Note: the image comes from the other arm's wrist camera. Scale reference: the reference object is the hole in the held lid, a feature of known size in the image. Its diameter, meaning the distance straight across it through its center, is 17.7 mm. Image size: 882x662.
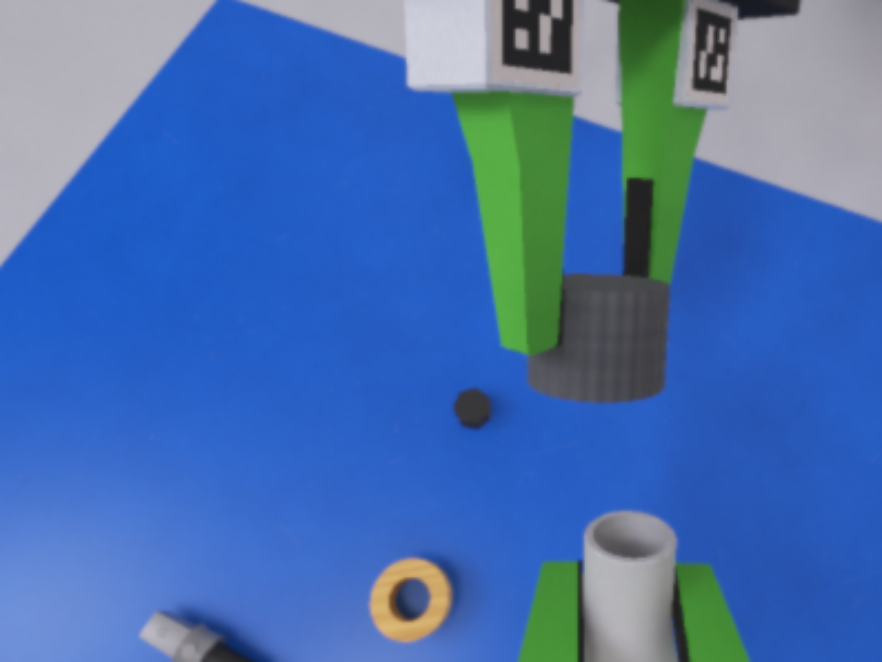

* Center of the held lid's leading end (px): (596, 382)
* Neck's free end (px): (630, 535)
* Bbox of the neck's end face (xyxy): [585, 510, 676, 563]
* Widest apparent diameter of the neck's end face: 92 px
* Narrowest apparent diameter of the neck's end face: 53 px
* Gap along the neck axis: 28 mm
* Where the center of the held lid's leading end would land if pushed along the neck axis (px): (591, 534)
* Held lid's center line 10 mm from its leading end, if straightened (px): (597, 322)
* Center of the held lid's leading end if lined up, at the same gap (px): (637, 382)

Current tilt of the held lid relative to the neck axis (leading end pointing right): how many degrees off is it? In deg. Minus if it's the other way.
0

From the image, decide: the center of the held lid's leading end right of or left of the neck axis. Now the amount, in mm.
7 mm left

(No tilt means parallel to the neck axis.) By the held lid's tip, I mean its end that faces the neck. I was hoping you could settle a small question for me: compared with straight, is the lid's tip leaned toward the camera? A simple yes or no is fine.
Yes
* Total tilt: 5°
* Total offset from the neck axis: 7 mm
